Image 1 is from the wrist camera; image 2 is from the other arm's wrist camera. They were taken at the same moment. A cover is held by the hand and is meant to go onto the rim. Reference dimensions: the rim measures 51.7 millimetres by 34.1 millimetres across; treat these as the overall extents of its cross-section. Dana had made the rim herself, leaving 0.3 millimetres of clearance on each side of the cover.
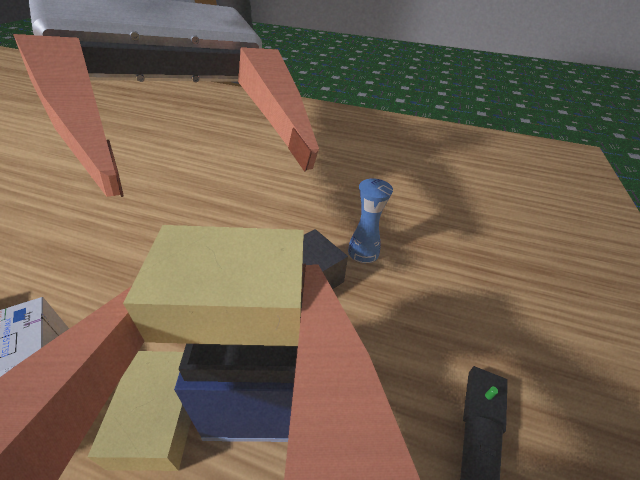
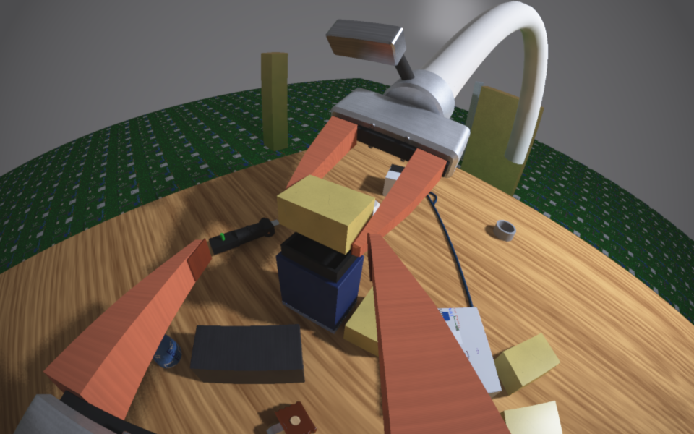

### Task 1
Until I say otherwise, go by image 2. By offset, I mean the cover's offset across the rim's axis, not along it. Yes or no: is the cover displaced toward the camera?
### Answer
Yes
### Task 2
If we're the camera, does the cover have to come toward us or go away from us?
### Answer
away from us
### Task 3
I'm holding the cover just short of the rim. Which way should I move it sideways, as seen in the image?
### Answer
Left.
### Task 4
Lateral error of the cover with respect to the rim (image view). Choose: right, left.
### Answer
Right
